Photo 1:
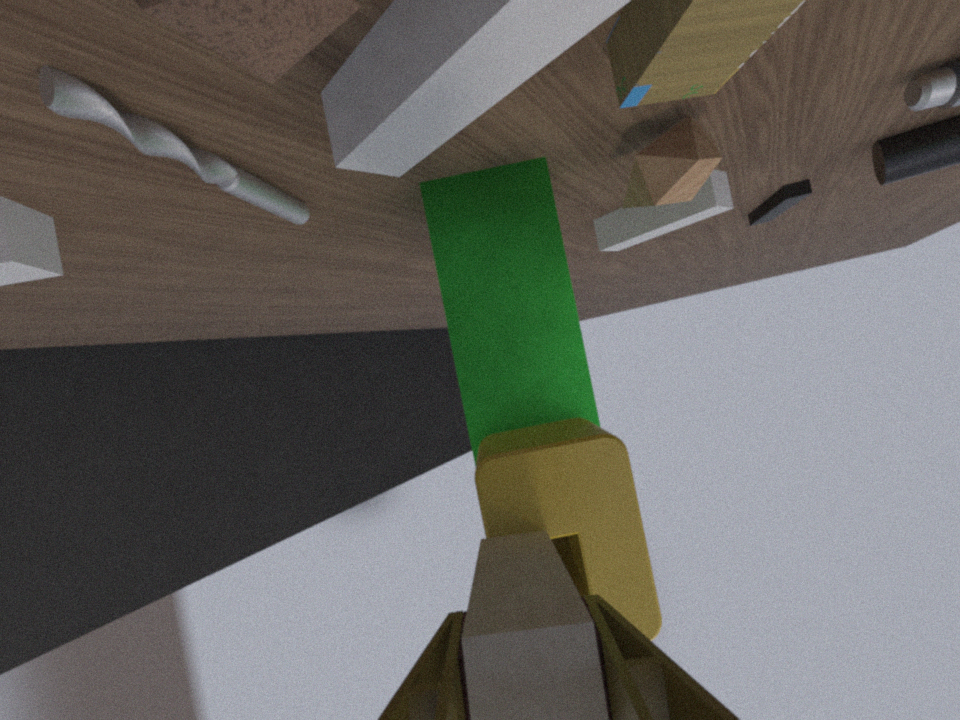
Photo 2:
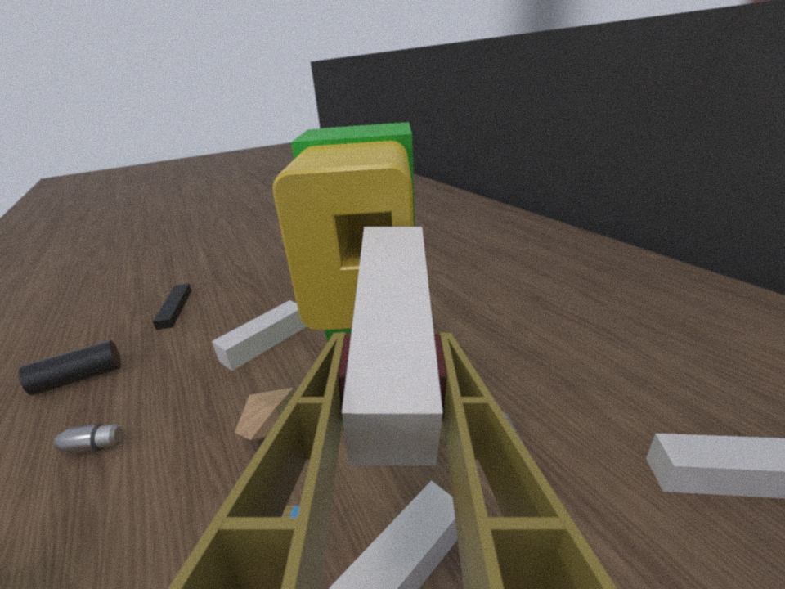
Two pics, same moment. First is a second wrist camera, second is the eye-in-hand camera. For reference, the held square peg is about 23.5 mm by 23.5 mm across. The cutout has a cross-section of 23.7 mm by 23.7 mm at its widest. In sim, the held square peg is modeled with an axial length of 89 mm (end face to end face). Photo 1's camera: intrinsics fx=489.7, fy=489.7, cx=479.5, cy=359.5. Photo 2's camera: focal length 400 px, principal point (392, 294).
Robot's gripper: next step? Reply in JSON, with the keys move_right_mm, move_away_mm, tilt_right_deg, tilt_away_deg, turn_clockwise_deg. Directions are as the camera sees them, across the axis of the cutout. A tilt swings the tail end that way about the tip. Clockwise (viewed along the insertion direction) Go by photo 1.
{"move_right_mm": 11.4, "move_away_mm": 4.7, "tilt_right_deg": -1, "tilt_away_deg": 9, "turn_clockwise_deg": -4}
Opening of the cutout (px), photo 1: (552, 573)
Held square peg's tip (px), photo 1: (518, 569)
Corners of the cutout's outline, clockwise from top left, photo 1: (512, 547), (578, 534), (591, 600), (525, 612)
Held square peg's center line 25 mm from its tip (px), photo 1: (521, 590)
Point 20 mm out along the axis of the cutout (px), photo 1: (559, 600)
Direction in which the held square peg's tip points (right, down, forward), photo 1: [0.04, 0.16, 0.99]
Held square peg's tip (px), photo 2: (393, 251)
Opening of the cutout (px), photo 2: (365, 241)
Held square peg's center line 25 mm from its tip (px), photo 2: (392, 287)
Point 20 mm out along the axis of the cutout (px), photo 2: (362, 261)
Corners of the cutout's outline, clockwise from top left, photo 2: (334, 216), (391, 212), (395, 265), (341, 268)
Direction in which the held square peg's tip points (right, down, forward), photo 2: [0.00, -0.62, 0.78]
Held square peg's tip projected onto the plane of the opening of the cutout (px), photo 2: (393, 249)
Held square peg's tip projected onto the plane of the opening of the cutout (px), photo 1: (517, 567)
